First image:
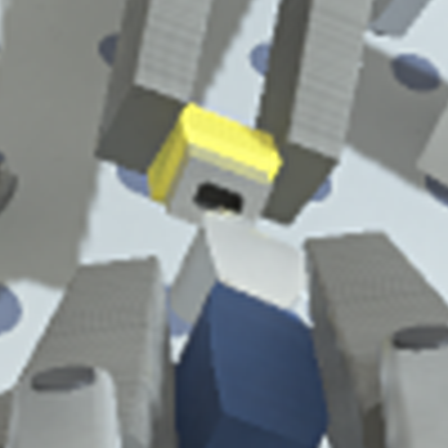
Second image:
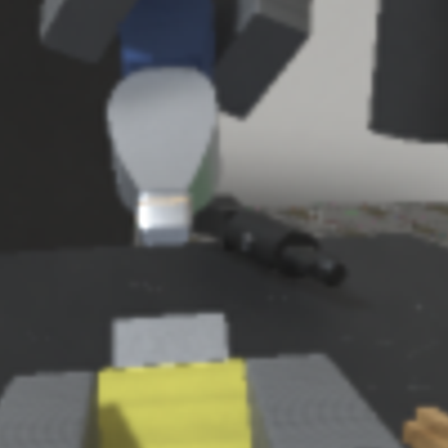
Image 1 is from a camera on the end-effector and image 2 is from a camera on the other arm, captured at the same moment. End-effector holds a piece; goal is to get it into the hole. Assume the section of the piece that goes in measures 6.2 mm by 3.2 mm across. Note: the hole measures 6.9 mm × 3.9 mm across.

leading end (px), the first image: (233, 224)
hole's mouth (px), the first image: (219, 200)
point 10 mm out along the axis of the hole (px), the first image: (224, 225)
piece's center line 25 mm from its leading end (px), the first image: (240, 304)
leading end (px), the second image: (165, 235)
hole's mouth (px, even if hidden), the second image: (171, 344)
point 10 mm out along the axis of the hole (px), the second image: (168, 280)
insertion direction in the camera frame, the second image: [0.05, 0.78, -0.62]
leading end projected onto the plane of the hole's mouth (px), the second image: (170, 331)
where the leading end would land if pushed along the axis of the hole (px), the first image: (225, 186)
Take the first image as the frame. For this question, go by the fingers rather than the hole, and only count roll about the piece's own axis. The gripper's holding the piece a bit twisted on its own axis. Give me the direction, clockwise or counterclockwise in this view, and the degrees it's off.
Clockwise, 31°
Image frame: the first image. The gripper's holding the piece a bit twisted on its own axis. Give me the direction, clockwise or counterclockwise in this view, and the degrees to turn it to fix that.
Counterclockwise, 31°
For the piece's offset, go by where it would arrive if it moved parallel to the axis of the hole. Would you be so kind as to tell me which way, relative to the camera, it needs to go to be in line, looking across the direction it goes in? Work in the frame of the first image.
Away from the camera
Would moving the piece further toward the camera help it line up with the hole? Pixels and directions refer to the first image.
No
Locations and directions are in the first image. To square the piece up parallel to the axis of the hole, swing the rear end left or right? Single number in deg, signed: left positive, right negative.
-3
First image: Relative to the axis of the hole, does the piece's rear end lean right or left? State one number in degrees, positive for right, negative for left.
-3
